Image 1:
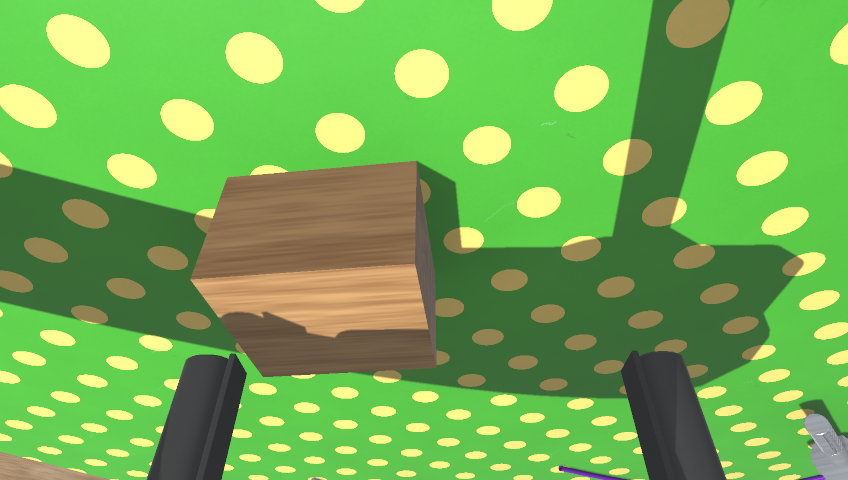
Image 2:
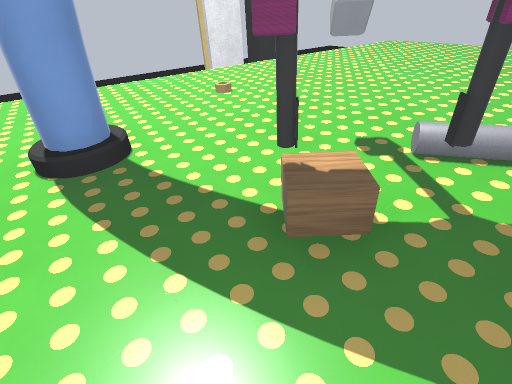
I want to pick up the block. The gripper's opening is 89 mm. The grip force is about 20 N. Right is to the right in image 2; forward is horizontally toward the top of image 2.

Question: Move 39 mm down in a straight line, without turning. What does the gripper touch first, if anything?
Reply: The block
